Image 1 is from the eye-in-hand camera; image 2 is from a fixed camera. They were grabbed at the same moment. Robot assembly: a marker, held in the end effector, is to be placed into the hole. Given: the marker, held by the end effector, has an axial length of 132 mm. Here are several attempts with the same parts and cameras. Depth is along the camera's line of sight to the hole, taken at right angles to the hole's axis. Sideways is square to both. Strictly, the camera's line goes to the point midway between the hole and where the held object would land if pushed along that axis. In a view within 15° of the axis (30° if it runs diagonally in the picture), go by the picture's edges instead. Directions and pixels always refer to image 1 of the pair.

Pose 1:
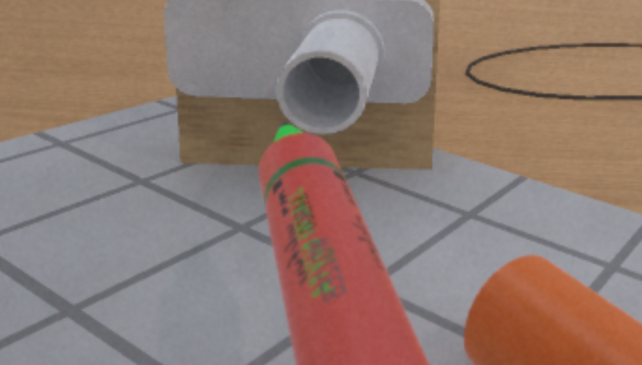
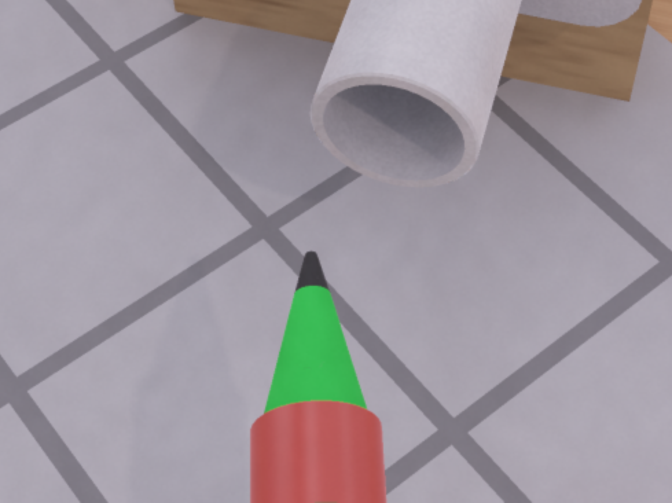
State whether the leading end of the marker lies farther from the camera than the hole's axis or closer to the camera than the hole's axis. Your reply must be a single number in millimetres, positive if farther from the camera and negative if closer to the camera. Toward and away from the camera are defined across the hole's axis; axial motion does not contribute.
+3.7

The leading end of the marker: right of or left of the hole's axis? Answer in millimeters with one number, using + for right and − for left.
-5.0
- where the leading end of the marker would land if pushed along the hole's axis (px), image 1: [300, 96]

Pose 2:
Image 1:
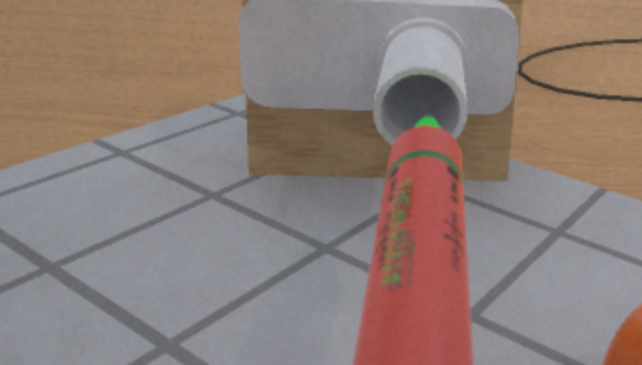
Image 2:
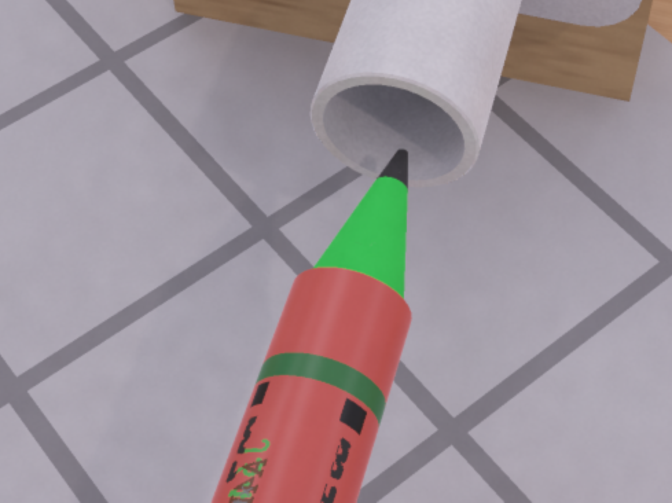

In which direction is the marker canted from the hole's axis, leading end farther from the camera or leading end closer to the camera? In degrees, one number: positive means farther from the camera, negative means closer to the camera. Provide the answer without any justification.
0

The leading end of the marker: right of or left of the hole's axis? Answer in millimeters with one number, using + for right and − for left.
+2.3
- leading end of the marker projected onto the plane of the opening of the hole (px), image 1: [428, 111]

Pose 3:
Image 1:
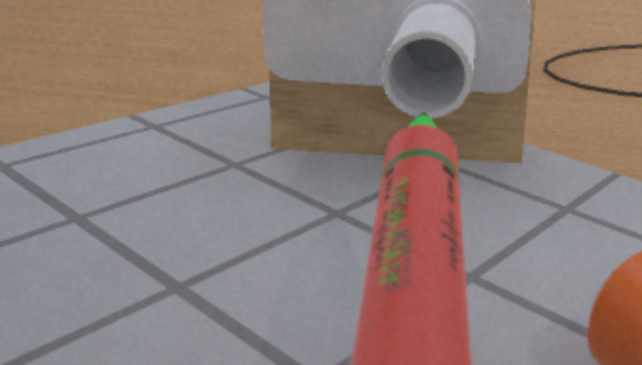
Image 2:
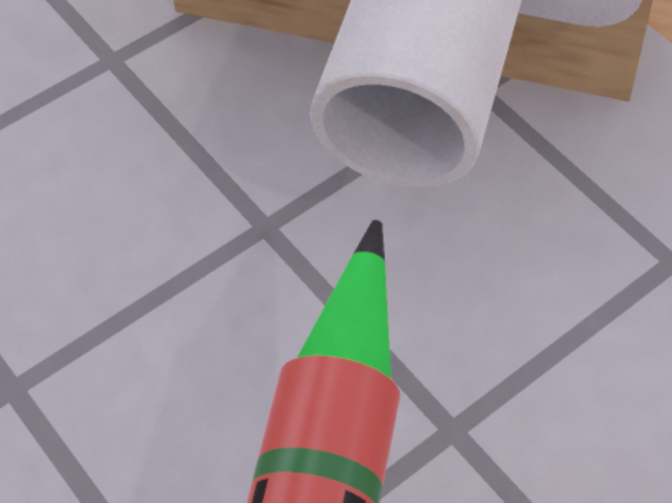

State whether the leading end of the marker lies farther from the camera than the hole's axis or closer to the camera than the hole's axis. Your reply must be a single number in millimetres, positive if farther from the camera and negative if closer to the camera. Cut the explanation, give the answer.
+7.7

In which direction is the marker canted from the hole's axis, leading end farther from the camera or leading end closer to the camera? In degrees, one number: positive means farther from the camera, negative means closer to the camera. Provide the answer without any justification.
-1

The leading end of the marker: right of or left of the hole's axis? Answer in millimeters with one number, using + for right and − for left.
+2.1
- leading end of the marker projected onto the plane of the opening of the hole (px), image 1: [426, 101]

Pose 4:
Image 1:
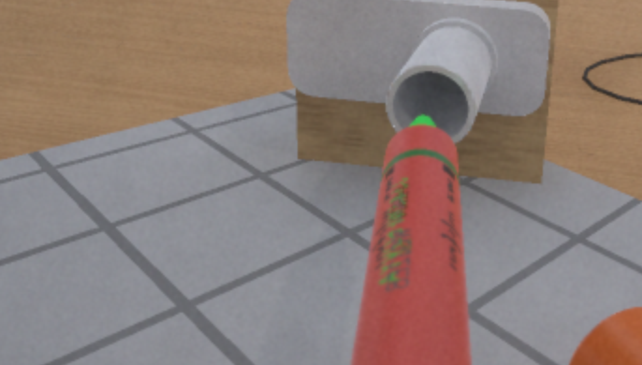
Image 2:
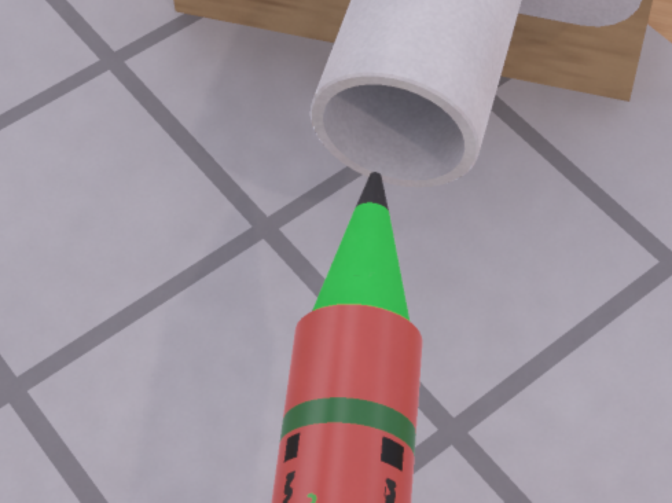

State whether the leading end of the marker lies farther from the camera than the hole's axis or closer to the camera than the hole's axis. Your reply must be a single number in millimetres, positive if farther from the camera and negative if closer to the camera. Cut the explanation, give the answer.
-1.3

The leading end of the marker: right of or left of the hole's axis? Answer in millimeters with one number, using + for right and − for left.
-0.9
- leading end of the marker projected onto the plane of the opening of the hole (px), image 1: [429, 102]
